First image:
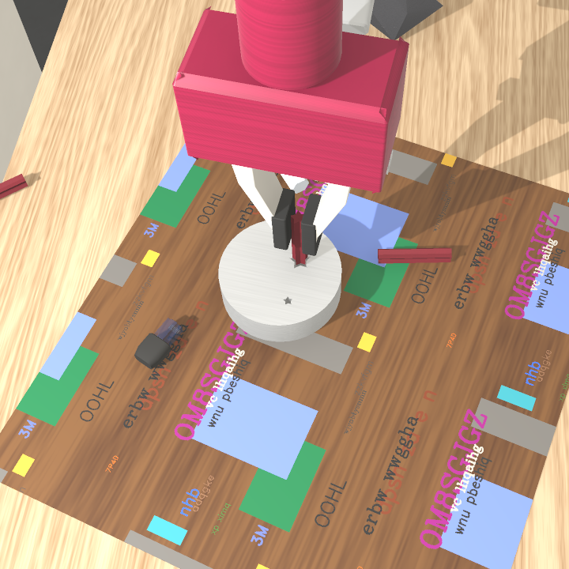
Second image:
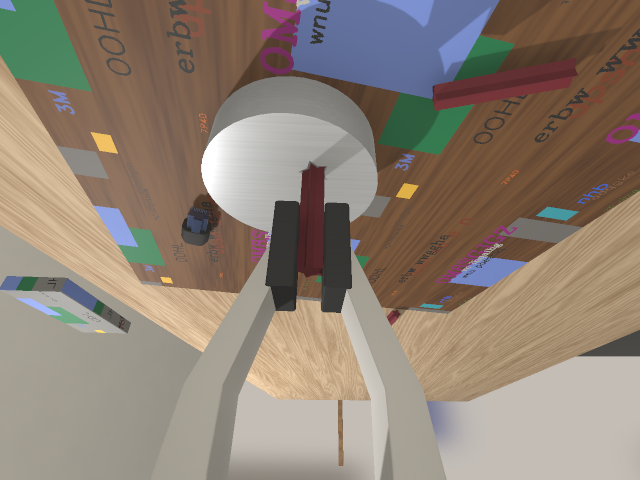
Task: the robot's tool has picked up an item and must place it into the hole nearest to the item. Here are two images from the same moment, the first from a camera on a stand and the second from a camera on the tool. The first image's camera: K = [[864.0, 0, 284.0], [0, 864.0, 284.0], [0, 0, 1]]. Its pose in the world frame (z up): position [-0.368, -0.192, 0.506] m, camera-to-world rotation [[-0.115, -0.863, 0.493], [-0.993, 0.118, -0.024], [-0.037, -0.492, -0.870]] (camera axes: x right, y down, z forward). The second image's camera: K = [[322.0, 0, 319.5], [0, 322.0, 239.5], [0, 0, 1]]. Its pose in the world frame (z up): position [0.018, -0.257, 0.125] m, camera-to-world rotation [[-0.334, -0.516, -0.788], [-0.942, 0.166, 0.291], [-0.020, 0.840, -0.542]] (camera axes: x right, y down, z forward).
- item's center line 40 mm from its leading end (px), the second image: [311, 250]
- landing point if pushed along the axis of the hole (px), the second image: [314, 171]
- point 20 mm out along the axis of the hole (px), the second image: [313, 208]
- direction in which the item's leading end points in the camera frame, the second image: [0.02, -0.84, 0.54]
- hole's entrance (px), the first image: [300, 260]
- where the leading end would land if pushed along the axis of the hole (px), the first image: [300, 259]
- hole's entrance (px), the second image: [314, 172]
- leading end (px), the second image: [314, 171]
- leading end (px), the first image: [300, 259]
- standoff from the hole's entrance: 0.2 mm
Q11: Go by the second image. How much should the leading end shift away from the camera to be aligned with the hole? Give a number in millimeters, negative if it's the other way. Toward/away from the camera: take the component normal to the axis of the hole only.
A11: 0.5
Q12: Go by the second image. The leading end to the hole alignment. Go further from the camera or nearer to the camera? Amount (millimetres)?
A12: further, 0.5 mm
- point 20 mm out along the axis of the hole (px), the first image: [299, 243]
